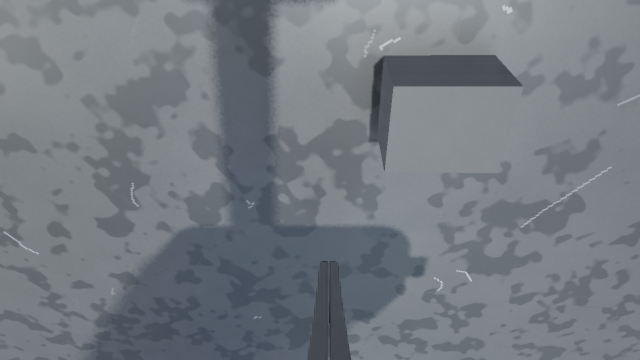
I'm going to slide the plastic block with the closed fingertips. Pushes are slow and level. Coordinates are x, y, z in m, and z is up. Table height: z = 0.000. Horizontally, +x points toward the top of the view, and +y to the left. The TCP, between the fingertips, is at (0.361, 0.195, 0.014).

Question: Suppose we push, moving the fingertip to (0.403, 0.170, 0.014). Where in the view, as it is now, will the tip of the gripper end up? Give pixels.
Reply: (431, 154)

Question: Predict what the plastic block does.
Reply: It slides along with almost no turn.
